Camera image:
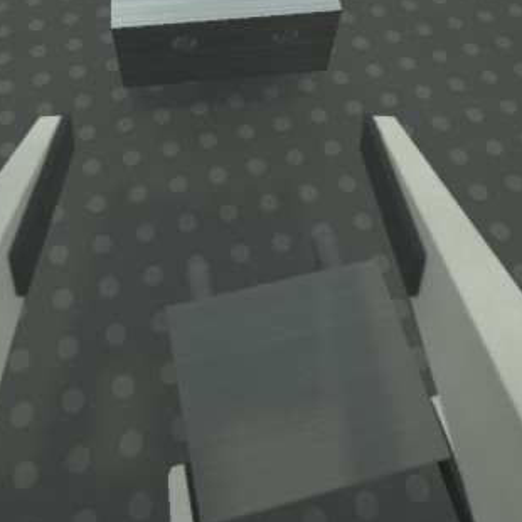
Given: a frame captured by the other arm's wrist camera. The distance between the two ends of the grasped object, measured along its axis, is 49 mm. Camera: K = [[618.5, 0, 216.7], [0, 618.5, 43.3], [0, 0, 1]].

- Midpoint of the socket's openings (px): (235, 39)
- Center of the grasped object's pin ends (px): (259, 250)
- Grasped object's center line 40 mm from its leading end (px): (310, 439)
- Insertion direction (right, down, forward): [-0.10, -0.78, 0.61]
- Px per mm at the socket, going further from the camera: 2.0
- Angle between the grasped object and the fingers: 0 degrees
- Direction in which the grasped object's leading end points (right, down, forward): [-0.22, -0.77, 0.60]
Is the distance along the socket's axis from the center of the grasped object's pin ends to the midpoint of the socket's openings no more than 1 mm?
No
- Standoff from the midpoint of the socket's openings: 67 mm
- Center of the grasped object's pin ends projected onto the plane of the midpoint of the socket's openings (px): (228, 37)
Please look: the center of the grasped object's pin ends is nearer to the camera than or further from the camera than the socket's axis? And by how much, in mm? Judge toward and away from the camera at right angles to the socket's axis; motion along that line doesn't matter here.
Nearer, 1 mm
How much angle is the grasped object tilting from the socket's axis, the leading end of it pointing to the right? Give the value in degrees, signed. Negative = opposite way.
-7
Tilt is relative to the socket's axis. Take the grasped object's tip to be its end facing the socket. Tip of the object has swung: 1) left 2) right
1
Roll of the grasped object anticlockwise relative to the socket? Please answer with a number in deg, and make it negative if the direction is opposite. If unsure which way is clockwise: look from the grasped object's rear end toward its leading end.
0
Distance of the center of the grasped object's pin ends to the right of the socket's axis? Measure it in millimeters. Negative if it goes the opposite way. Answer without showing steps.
-2
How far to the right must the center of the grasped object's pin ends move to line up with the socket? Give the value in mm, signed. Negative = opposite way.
2
